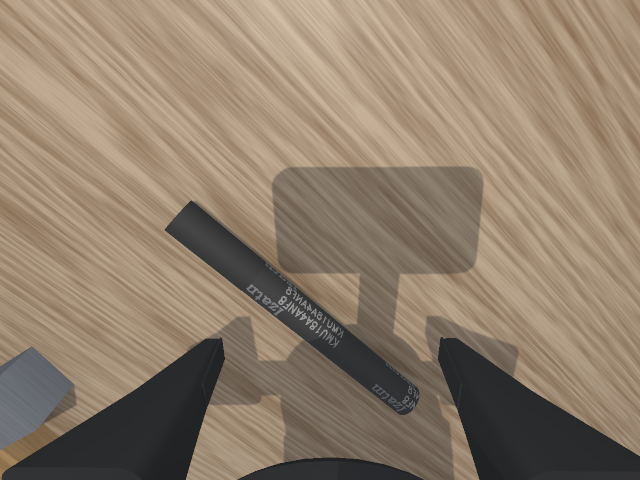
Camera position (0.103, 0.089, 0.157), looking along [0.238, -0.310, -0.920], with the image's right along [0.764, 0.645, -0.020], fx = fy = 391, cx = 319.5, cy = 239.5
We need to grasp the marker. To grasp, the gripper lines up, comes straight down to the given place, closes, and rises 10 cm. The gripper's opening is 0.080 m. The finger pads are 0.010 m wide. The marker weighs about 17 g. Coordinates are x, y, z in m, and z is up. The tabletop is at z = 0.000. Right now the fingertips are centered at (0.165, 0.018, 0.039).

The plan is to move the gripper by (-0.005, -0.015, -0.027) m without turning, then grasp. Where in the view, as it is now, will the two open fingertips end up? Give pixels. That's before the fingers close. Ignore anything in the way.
(211, 324) and (391, 323)

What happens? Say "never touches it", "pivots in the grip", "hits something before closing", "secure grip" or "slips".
slips
